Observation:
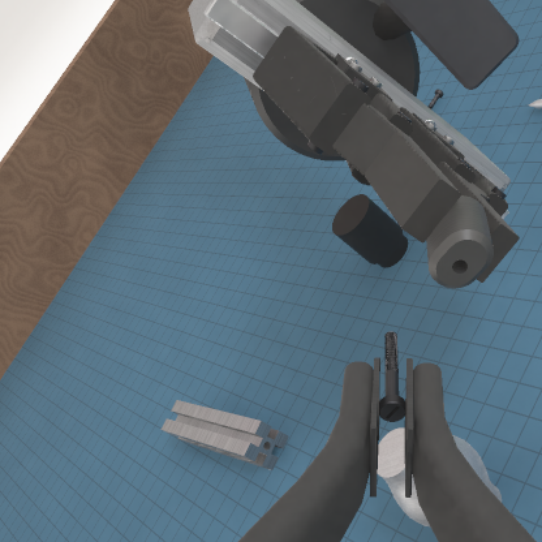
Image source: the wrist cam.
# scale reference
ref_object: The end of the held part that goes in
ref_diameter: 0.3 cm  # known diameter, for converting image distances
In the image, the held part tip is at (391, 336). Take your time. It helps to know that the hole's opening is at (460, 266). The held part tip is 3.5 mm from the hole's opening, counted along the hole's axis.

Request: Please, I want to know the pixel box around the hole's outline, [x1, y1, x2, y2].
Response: [452, 259, 467, 273]

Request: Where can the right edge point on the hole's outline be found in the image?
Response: (467, 266)

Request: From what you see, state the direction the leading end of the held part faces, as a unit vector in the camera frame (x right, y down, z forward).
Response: [-0.06, -0.58, 0.81]

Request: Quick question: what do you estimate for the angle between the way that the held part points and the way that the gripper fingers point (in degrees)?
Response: 5

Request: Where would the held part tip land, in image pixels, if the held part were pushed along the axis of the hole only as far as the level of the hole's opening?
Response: (390, 327)

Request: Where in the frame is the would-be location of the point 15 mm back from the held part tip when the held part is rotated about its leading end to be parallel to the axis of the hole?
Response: (391, 375)

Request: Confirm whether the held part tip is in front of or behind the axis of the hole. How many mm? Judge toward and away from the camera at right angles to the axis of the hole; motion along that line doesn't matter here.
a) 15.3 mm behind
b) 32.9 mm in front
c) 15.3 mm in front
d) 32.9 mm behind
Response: a

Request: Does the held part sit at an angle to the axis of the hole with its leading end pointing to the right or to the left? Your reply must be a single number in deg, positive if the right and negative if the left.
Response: -1

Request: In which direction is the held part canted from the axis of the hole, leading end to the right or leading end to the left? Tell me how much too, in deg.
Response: 1 deg left

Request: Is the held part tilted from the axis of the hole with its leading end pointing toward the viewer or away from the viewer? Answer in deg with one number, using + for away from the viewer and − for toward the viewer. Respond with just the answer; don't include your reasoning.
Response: 0

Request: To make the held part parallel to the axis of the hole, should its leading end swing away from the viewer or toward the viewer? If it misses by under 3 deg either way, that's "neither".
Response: neither
